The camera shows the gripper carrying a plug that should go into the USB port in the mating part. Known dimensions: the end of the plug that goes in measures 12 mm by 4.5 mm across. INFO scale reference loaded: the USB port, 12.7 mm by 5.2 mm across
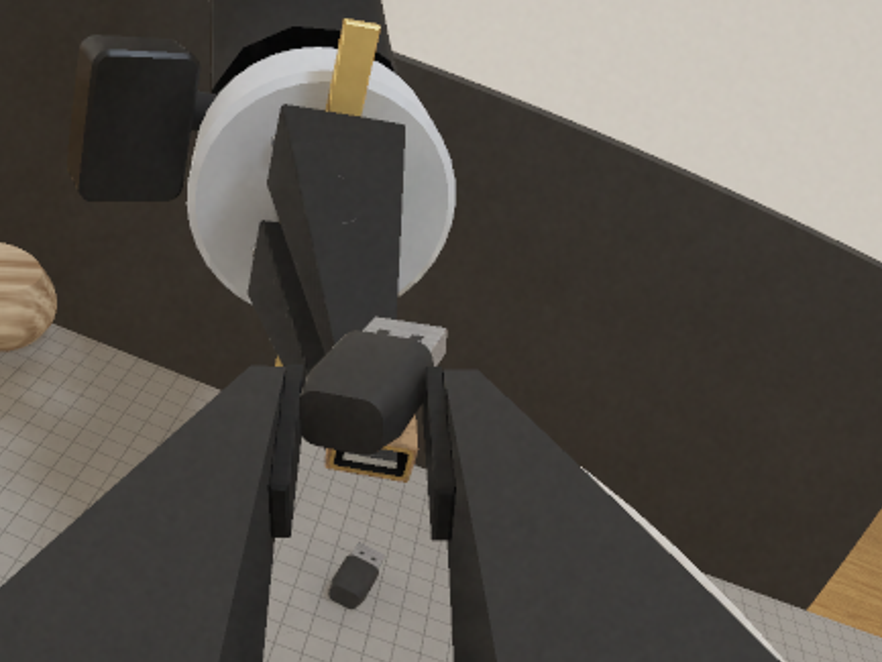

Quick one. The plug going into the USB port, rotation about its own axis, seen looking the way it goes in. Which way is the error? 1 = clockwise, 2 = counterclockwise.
2
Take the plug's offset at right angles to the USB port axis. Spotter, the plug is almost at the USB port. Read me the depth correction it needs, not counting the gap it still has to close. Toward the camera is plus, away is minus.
-26.7 mm
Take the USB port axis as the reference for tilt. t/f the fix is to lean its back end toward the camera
false
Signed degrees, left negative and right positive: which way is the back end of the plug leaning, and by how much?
-19°
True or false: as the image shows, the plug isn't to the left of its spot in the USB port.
True
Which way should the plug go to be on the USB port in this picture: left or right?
left
